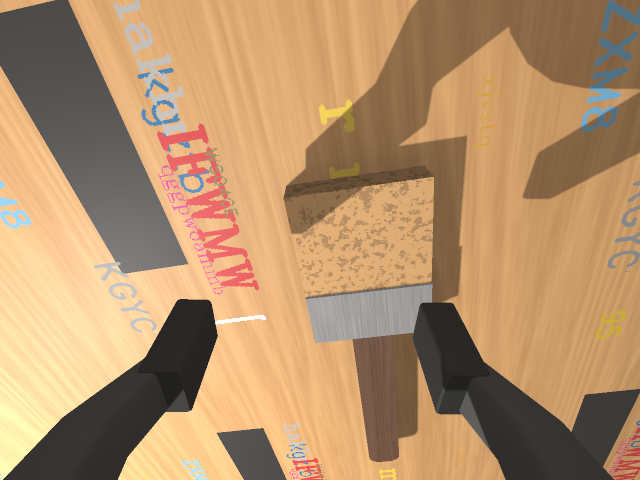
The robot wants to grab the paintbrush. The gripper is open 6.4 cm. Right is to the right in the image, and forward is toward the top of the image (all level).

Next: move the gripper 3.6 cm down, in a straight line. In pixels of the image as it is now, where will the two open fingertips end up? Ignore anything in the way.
(239, 256) and (393, 258)

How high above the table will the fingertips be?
0.4 cm

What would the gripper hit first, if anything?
The paintbrush
